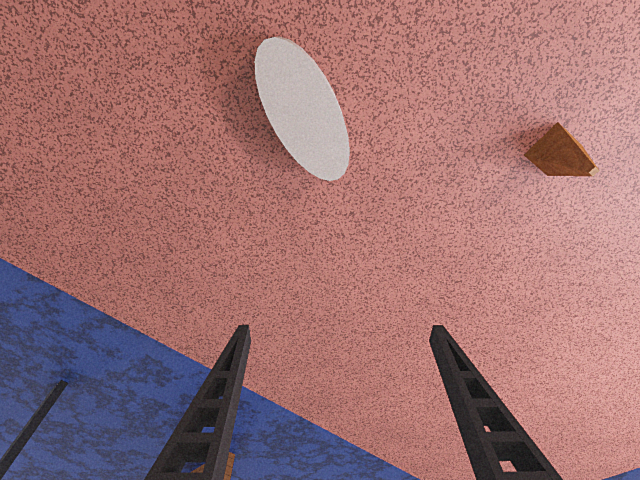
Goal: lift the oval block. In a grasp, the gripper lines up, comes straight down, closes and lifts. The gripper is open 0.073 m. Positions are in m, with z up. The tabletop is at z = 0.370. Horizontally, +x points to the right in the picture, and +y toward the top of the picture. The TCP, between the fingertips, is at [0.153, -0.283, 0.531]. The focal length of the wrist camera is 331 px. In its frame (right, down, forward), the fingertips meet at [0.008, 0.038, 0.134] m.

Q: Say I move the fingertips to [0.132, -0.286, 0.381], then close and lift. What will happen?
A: The fingers miss it, and close on air.

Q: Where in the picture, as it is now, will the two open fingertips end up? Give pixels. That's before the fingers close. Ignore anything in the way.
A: [255, 188] and [347, 189]

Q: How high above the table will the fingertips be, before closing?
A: 0.011 m
